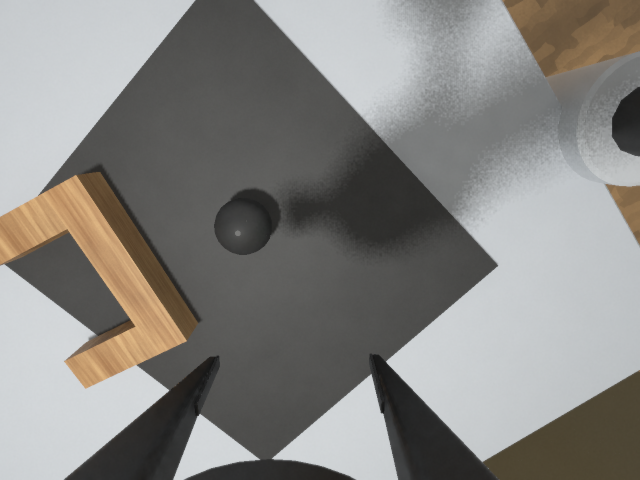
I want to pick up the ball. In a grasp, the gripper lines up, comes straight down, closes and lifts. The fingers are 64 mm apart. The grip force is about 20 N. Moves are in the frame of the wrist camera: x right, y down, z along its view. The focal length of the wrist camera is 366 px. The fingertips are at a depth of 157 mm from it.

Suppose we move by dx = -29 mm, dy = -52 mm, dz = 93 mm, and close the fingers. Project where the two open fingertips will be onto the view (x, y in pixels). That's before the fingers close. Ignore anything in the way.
[215, 240] and [309, 239]

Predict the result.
It slips out as the fingers close.

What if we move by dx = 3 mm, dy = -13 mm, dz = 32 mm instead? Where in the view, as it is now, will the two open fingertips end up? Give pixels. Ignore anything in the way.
[242, 315] and [366, 314]

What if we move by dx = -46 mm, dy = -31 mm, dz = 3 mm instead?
[114, 286] and [262, 284]

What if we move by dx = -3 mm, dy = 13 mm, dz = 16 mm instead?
[221, 377] and [357, 375]

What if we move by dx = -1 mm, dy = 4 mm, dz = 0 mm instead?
[217, 369] and [367, 367]
